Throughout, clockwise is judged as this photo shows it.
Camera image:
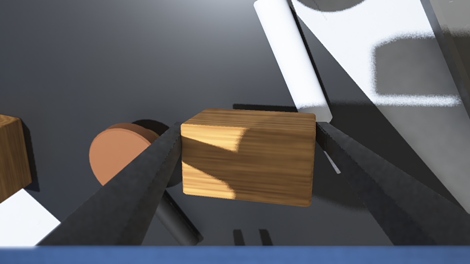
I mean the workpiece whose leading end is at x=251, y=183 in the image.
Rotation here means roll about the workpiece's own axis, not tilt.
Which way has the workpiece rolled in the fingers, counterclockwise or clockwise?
clockwise
